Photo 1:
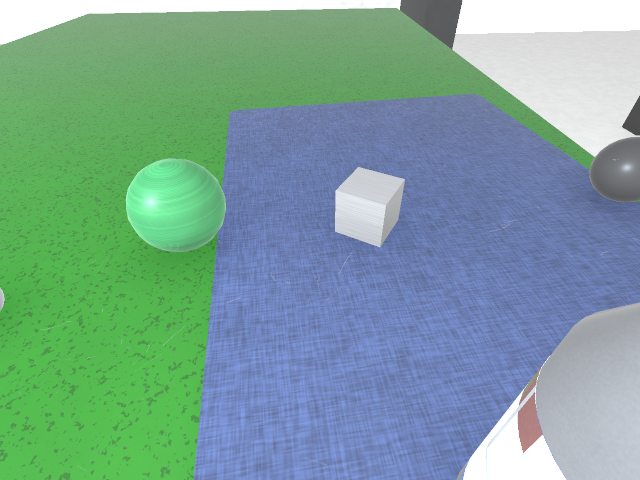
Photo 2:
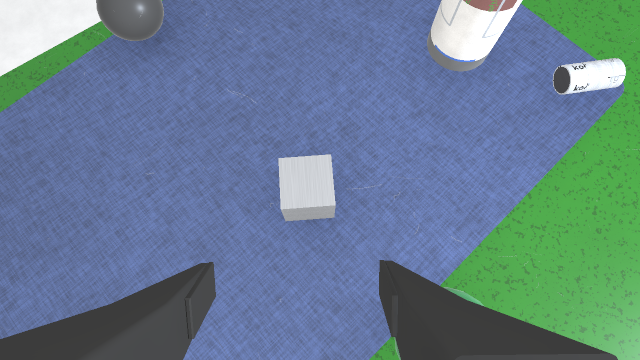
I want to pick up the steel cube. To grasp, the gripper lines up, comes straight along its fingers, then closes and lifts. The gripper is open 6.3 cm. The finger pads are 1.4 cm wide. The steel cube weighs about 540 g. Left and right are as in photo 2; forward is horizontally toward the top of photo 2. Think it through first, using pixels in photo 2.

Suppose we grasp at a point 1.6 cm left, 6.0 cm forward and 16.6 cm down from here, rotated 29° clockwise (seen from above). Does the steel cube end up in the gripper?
Open fingertips: [258, 202] and [325, 237]
Their height above the table: 0.9 cm
Way in: clear.
The fingers overlap it by 1.6 cm from their tips.
They meet a corner or a slope.
That's too steep for friction to hold.
Answer: No
